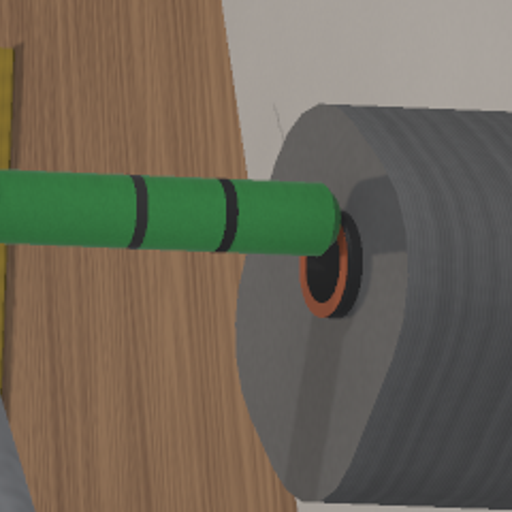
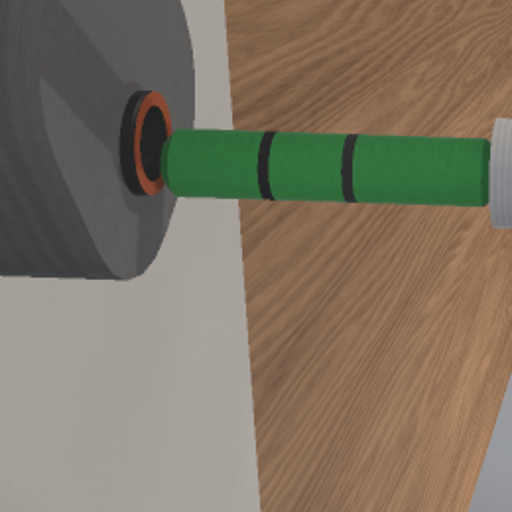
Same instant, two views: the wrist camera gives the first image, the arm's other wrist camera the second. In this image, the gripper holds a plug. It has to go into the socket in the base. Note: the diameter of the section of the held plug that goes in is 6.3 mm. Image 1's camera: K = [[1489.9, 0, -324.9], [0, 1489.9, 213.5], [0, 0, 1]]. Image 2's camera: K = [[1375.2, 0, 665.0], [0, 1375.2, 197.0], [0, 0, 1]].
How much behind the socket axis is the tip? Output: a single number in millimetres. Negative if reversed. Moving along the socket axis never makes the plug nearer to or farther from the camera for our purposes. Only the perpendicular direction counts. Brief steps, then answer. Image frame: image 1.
Image 1: tip at (329, 220), socket at (322, 263)
Image 2: tip at (169, 162), socket at (153, 143)
Let g be the gap along the axis, d the offset away from image 1's camera, and s the offset downward in image 1
s ≈ -3.8 mm
In image 1 it looks -0.4 mm out along the axis: 0.91 g + 0.41 d + 0.01 s = -0.4
In image 2 it looks 1.7 mm across the axis (down is positive): -0.99 d - 0.12 s = 1.7
Solving: g = 0.2 mm, d = -1.3 mm
Answer: -1.3
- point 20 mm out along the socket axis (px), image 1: (91, 254)
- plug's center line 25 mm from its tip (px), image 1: (37, 208)
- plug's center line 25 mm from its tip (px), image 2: (441, 171)
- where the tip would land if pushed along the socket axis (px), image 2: (167, 162)
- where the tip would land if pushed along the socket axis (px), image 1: (330, 220)
